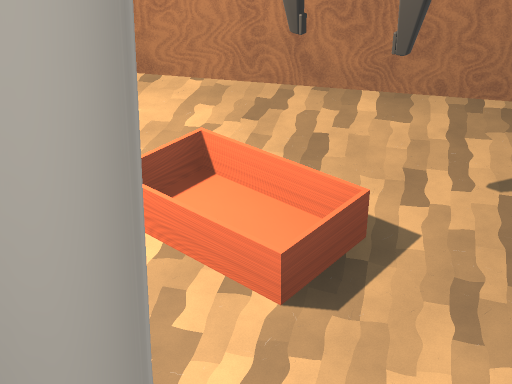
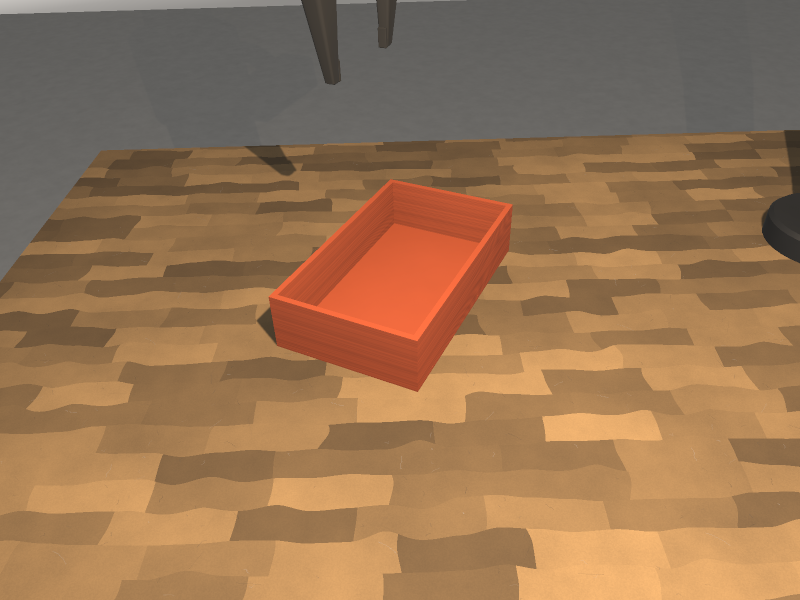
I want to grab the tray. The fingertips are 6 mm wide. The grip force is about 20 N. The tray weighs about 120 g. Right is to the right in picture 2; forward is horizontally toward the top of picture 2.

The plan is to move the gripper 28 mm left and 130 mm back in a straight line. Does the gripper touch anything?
No.
